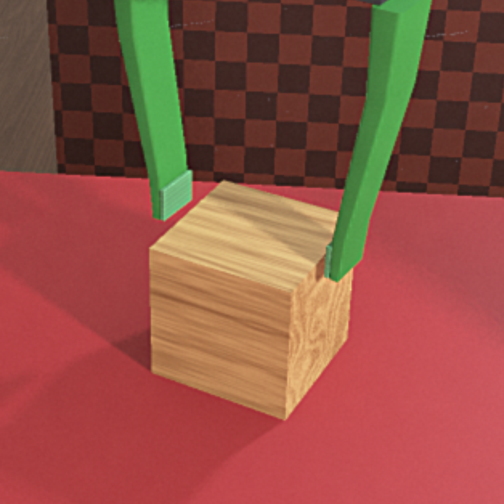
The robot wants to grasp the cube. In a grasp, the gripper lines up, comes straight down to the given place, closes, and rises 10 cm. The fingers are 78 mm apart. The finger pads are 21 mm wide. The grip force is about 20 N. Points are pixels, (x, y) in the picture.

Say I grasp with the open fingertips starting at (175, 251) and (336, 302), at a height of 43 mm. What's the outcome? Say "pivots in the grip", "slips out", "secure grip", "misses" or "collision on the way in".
secure grip
